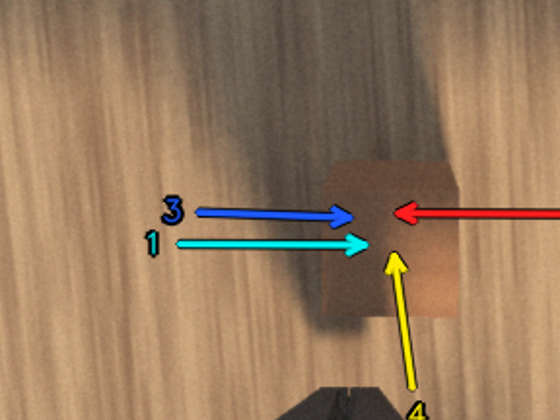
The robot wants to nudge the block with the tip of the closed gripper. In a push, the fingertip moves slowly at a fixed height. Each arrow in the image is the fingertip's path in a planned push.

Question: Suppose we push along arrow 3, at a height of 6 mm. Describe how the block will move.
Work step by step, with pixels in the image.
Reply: The push goes from [199, 212] to [348, 217].
In the image, it goes mostly right.
The center of mass is at [391, 231]. Projected to the push's height, it's at [391, 221].
The push's line passes through the center of mass.
Pushing right, through the center of mass, slides it with almost no turn.
Answer: It slides along with almost no turn.
